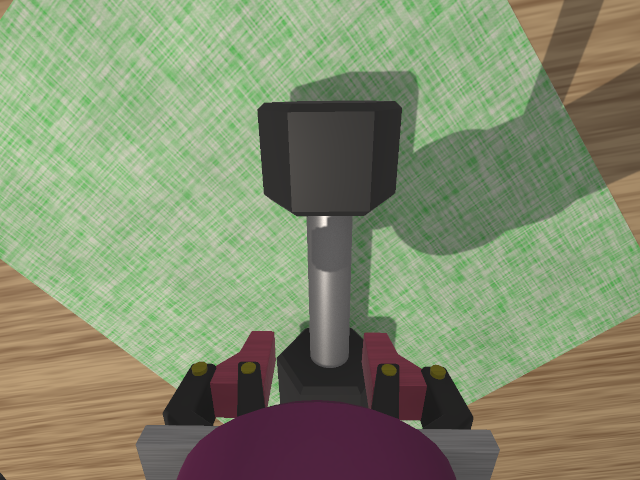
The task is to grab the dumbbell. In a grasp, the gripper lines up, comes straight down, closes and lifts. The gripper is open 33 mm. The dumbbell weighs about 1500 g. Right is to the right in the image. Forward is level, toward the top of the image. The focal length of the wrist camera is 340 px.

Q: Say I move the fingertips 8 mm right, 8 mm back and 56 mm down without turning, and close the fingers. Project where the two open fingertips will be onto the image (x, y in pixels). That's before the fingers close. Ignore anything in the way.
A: (303, 288) and (365, 289)

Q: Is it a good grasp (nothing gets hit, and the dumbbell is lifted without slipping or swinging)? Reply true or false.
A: false
